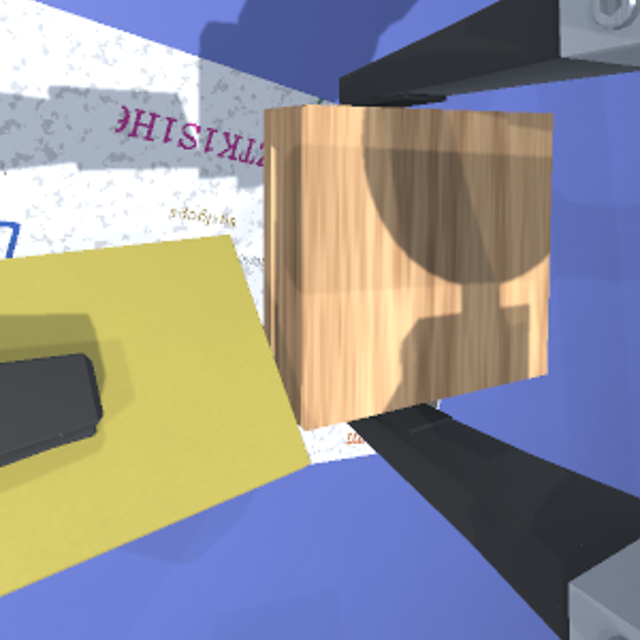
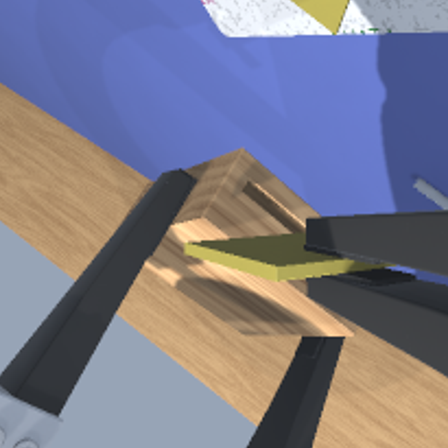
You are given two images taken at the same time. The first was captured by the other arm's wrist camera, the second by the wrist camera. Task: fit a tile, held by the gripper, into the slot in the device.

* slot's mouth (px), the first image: (275, 260)
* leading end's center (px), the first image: (264, 341)
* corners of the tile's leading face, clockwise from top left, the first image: (230, 234), (311, 462), (304, 467), (225, 241)
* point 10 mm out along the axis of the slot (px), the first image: (227, 265)
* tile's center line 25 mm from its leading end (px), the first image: (128, 375)
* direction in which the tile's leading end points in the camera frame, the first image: [0.75, -0.03, 0.66]
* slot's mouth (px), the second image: (304, 233)
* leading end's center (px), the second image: (267, 240)
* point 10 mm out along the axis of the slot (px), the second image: (326, 229)
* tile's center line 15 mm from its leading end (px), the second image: (296, 246)
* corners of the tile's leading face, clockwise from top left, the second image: (184, 242), (339, 229), (339, 239), (184, 253)
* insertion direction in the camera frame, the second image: [-0.66, 0.19, 0.72]
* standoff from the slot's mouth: 6.1 mm
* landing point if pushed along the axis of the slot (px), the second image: (255, 243)
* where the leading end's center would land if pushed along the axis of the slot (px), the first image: (295, 337)

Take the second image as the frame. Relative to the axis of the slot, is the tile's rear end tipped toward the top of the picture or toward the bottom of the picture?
down

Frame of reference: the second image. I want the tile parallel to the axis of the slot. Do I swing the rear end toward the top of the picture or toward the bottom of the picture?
up

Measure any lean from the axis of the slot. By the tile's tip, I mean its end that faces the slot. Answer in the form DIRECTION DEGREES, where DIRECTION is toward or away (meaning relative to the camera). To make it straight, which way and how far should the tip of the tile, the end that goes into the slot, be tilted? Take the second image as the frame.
toward 8.9

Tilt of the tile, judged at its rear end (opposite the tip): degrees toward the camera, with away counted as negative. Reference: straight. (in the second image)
8.9°

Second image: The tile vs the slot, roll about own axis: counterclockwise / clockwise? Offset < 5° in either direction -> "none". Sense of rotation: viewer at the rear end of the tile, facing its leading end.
counterclockwise

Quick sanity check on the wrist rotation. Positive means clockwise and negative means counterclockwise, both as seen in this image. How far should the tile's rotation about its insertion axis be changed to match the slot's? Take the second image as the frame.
38.7°

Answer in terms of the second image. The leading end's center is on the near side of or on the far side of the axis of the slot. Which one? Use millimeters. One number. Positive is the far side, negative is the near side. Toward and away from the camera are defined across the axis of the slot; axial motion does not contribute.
-17.4

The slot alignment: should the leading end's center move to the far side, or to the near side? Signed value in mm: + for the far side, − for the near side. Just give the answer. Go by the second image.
17.4

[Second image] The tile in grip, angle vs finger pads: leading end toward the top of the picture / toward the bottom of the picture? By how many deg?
0.0°

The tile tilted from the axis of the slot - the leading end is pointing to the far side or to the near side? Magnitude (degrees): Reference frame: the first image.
far side, 12.6°

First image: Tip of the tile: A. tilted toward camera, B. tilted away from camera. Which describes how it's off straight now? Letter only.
B
